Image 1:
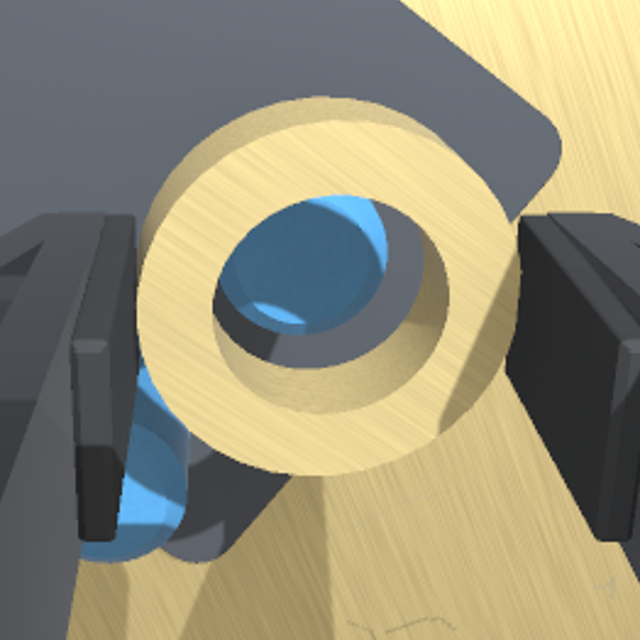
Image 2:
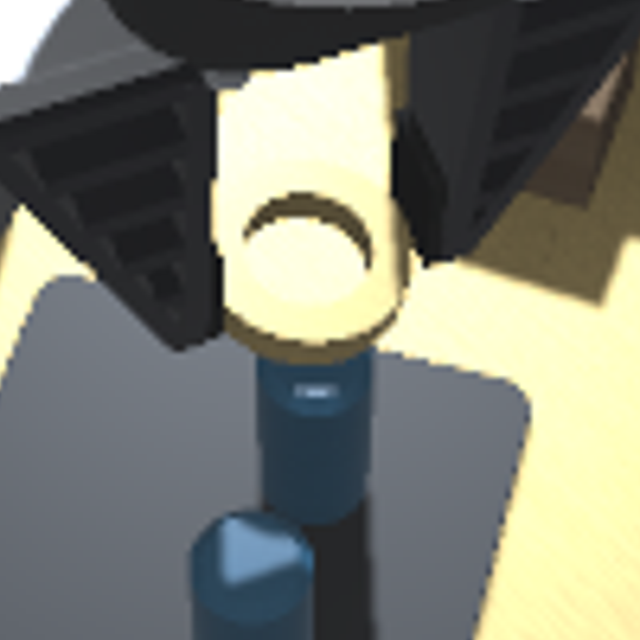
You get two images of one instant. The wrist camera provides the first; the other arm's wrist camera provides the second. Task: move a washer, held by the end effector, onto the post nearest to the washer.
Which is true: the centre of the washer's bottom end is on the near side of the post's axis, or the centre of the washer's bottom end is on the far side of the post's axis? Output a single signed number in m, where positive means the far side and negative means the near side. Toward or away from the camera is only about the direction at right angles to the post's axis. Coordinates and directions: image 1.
-0.004

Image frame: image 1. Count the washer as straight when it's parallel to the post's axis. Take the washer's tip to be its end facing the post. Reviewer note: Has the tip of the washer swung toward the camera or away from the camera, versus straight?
The tip has swung 5.2° toward the camera.

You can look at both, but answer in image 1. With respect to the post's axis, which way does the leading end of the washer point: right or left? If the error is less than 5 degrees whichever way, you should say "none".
none

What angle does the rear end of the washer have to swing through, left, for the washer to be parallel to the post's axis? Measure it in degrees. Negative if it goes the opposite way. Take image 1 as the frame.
3.9
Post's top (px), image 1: (302, 261)
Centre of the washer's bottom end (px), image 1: (315, 270)
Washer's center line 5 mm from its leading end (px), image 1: (327, 298)
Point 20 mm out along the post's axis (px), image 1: (324, 353)
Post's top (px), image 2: (315, 356)
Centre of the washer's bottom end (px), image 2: (302, 273)
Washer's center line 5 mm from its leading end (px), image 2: (306, 254)
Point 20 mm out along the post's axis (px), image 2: (317, 277)
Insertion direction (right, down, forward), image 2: [0.01, 0.59, 0.80]
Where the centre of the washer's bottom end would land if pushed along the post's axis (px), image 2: (301, 331)
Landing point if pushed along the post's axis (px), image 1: (300, 215)

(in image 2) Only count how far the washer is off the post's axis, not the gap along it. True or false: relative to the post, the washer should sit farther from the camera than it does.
False

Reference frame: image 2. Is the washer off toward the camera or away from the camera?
away from the camera
